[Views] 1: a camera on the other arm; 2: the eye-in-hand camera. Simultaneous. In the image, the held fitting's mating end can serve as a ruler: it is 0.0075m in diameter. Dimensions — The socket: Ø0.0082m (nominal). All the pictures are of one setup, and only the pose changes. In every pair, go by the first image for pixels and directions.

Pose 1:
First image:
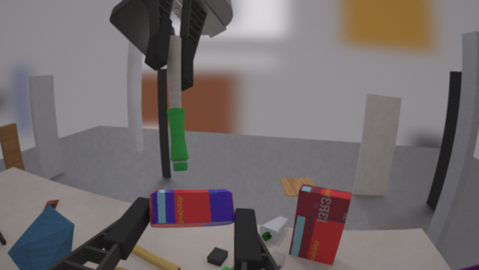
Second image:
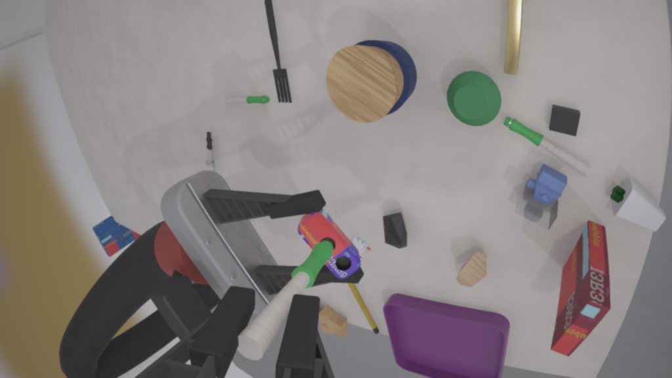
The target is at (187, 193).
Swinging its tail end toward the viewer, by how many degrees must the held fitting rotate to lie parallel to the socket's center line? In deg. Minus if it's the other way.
-17

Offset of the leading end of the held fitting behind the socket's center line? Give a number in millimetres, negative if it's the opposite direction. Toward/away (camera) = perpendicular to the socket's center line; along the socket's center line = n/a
2

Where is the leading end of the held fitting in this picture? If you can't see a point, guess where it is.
(180, 170)

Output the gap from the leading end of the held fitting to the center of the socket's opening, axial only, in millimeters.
13

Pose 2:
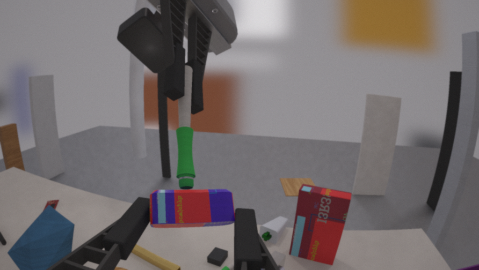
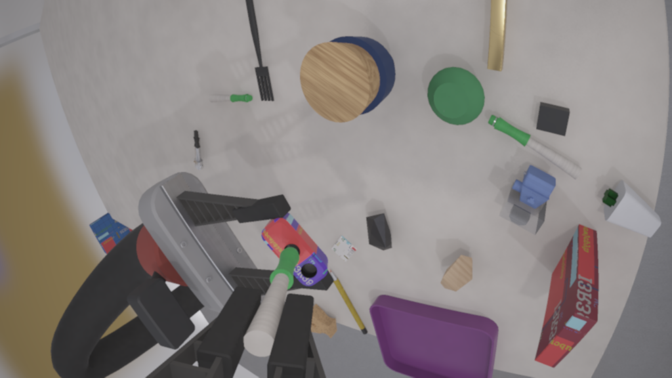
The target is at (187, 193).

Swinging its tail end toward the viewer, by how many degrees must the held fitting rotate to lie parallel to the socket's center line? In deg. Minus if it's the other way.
0

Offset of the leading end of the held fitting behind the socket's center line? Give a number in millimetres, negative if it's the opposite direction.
0

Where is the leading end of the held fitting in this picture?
(186, 187)

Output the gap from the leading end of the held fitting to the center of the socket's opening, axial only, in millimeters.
3

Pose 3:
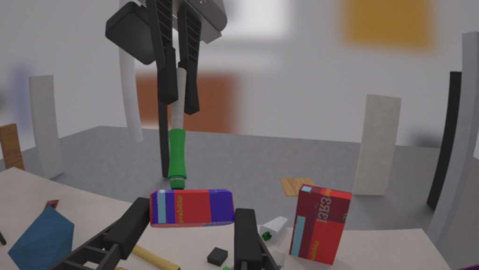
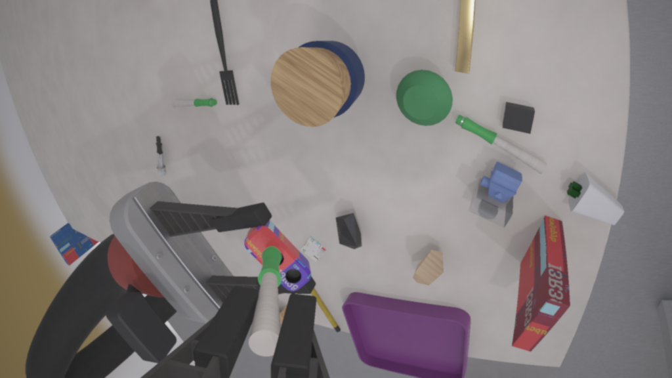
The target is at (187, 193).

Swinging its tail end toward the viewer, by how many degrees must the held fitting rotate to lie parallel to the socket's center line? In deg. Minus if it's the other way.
1

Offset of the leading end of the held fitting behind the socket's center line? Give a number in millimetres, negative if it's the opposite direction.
1

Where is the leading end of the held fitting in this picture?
(177, 189)

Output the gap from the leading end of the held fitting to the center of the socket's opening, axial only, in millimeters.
3

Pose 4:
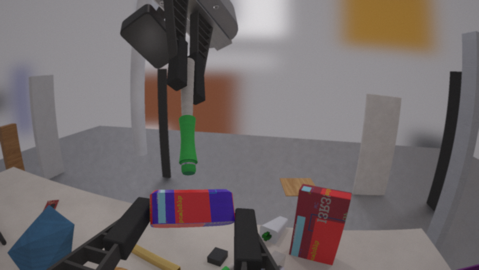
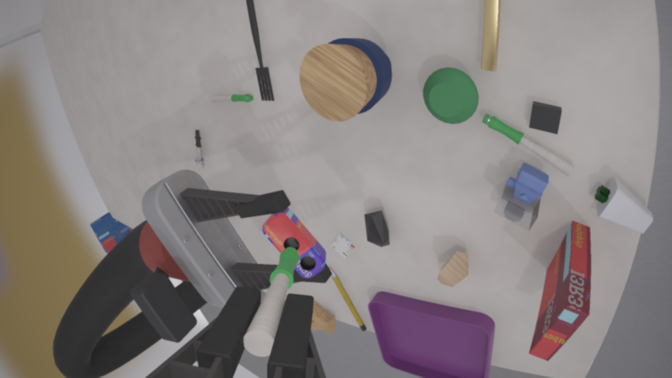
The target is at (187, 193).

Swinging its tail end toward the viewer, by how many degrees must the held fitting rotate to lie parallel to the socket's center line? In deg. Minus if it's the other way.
0

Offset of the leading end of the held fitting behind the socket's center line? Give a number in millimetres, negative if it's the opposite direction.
0

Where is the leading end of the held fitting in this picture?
(188, 173)

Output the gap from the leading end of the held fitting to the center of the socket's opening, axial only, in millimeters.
11
